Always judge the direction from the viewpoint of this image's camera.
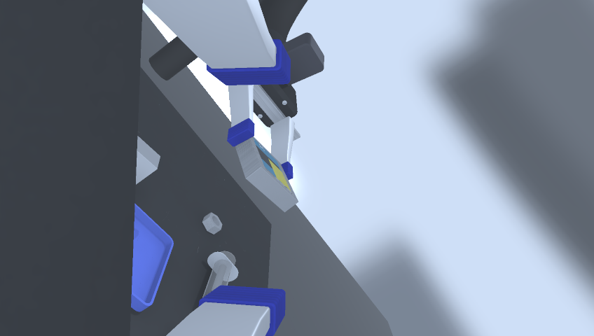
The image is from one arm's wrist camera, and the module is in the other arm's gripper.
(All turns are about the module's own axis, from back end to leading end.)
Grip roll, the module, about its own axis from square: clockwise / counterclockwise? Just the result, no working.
Counterclockwise
